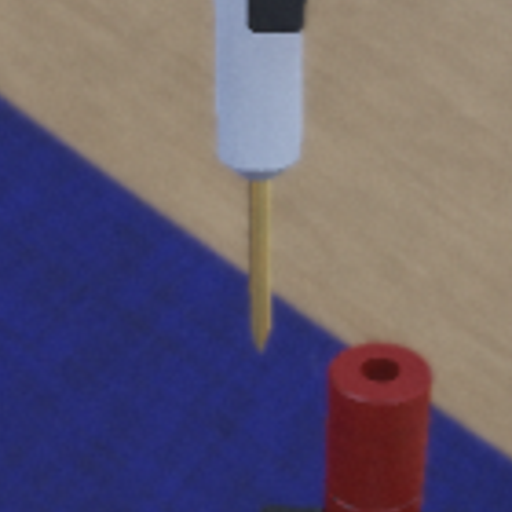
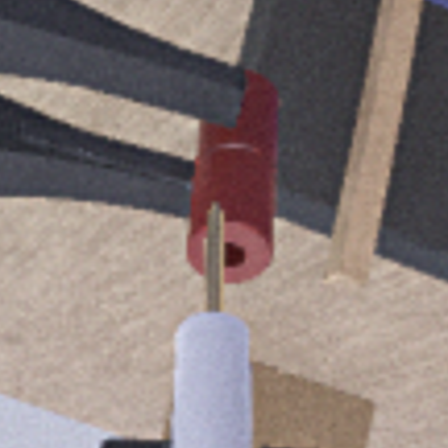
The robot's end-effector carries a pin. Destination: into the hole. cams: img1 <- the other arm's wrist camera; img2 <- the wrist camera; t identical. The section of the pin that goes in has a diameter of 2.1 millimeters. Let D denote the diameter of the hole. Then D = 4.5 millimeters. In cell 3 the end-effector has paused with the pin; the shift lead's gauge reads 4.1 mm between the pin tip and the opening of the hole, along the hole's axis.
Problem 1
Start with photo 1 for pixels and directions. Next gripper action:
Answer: Tilt the pin's back end 3 degrees toward the camera, pivoting on its tip. Shift the pin 13 mm right and 3 mm away from the camera. Then guide it straight in.
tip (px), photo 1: (260, 352)
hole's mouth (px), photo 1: (380, 369)
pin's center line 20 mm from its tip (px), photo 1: (259, 176)
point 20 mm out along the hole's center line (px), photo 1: (389, 206)
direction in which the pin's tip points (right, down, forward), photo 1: [0.00, 0.93, 0.38]
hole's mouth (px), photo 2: (229, 255)
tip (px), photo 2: (216, 201)
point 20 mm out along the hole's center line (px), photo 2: (220, 369)
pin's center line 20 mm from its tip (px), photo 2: (213, 320)
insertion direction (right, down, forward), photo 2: [0.10, -0.54, 0.83]
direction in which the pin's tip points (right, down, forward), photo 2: [0.06, -0.54, 0.84]
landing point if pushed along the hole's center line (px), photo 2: (217, 179)
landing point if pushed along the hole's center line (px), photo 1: (260, 383)
